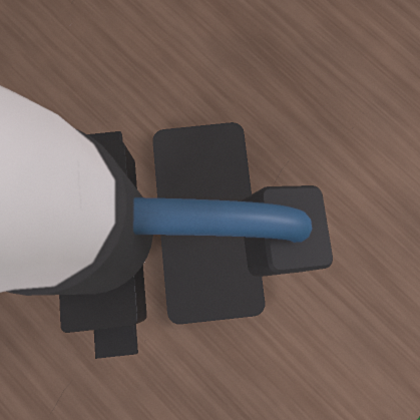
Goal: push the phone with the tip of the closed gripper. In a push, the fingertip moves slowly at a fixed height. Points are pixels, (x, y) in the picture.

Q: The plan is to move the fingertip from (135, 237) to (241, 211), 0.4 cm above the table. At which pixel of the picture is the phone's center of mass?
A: (207, 220)

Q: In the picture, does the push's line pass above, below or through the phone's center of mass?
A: Through it

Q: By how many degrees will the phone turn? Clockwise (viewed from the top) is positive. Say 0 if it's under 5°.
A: 0
